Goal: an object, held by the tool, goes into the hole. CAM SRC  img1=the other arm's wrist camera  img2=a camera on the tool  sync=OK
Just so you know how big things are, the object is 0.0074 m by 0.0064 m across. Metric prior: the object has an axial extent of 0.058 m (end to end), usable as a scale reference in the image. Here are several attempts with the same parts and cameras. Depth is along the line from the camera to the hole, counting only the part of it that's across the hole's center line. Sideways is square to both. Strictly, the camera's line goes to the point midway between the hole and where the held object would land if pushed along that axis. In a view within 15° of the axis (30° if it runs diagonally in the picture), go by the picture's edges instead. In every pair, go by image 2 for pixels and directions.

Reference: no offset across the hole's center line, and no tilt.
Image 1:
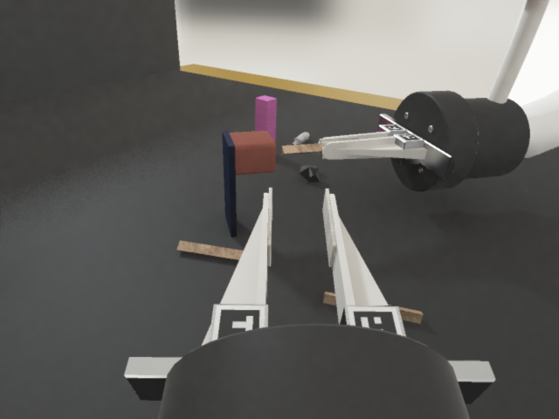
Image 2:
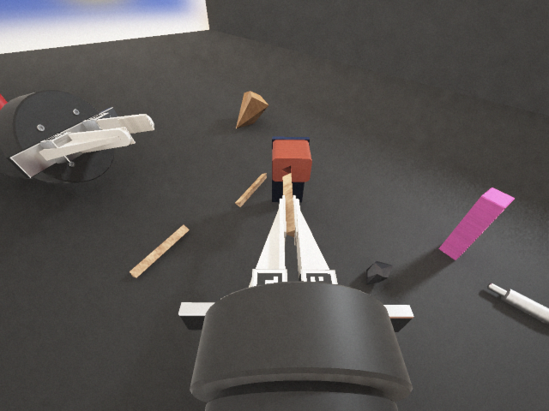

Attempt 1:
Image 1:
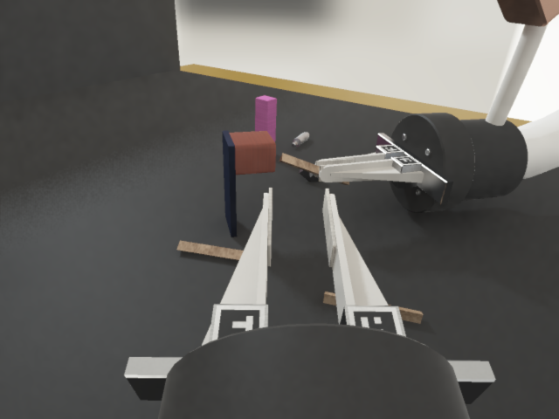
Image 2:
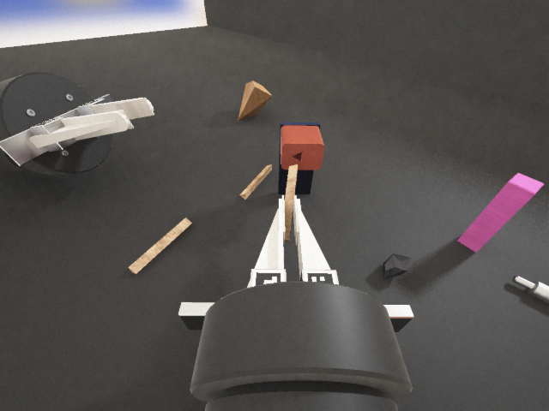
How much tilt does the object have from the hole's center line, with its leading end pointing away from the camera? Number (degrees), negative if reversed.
-20.0

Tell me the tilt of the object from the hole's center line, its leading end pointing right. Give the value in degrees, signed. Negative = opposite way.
11.3

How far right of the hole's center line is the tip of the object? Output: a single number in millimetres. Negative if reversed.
-3.5

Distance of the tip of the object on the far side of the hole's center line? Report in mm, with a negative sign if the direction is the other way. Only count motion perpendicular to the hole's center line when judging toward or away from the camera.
3.7

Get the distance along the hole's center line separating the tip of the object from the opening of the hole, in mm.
6.9

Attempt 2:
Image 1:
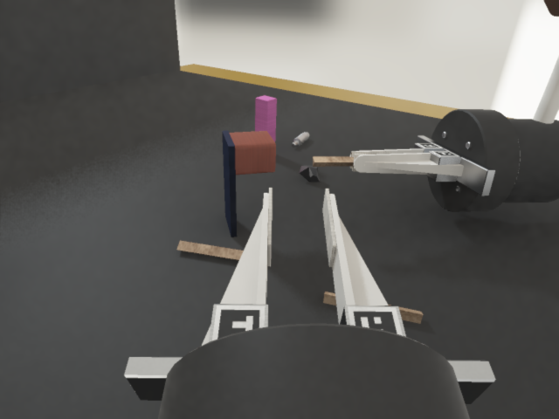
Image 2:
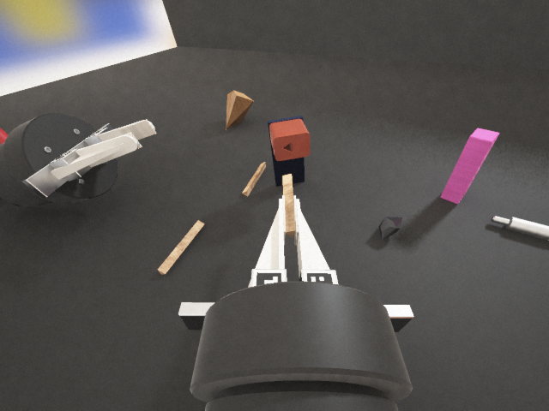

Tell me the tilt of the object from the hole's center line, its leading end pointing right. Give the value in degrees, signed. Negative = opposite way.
8.3

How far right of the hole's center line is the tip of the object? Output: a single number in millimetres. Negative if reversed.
-8.3

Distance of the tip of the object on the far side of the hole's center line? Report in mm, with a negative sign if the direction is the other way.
5.6

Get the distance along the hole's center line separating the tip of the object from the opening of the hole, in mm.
31.2

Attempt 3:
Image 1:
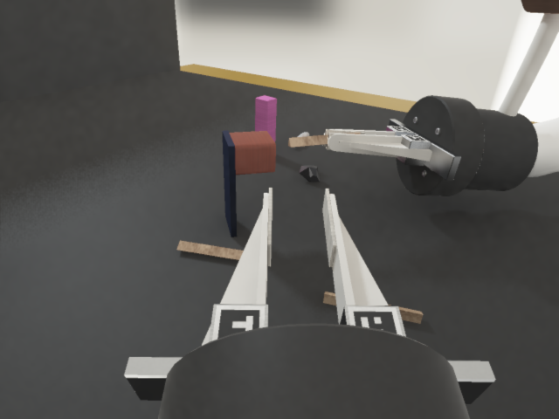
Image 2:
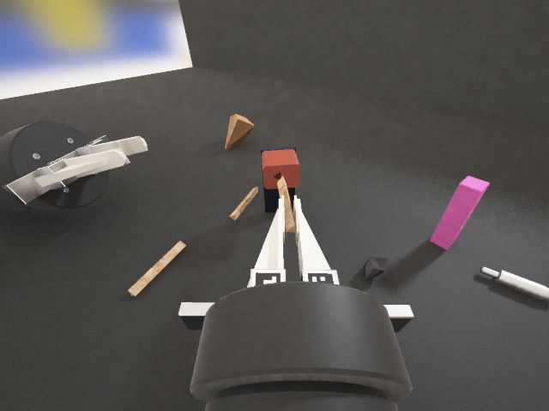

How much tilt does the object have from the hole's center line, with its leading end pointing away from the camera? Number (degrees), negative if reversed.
1.0

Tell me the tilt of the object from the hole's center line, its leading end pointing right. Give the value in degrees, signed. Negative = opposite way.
-1.0

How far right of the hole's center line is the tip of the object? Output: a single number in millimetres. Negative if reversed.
2.7

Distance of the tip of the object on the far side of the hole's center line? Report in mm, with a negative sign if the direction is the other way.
-4.8

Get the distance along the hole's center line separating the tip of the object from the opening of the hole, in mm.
14.2

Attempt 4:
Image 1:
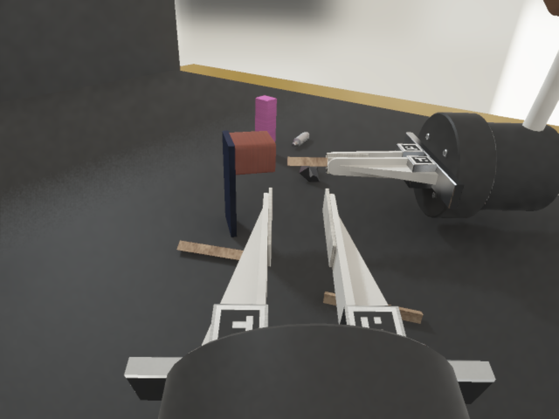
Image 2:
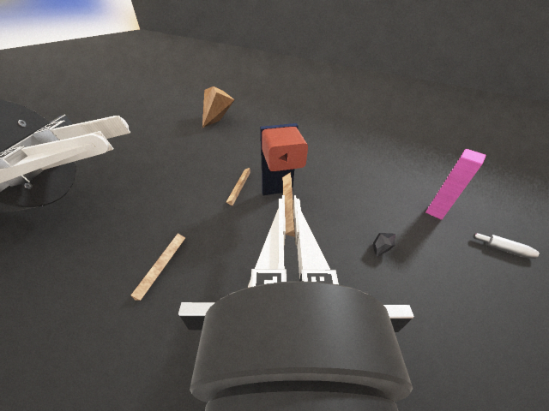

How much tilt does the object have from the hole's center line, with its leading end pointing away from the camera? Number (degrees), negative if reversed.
5.4

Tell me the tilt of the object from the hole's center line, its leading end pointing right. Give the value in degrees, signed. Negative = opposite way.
12.4

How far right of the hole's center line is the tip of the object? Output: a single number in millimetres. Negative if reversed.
-3.7

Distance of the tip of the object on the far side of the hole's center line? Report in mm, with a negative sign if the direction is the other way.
8.4

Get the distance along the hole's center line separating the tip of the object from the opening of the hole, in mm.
12.9

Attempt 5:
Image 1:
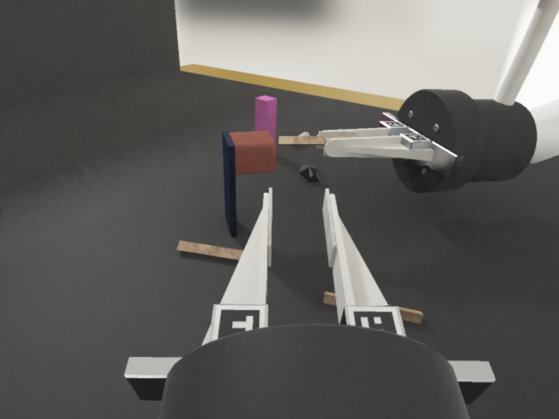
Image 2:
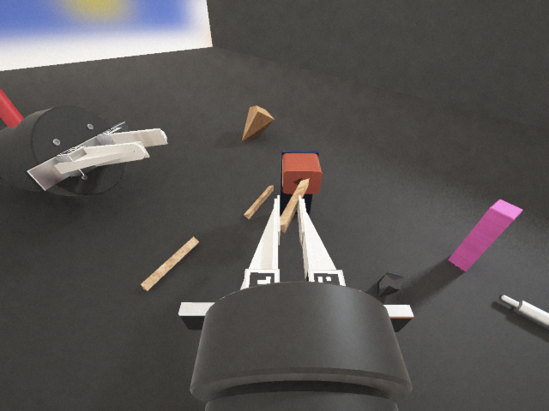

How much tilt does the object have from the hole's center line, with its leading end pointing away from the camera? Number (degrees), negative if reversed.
8.6

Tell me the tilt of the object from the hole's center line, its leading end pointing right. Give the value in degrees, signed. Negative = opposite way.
19.2

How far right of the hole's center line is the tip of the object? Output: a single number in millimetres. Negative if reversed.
6.2

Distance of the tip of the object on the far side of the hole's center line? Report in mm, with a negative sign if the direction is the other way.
-4.6

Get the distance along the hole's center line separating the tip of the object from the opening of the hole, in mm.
7.0
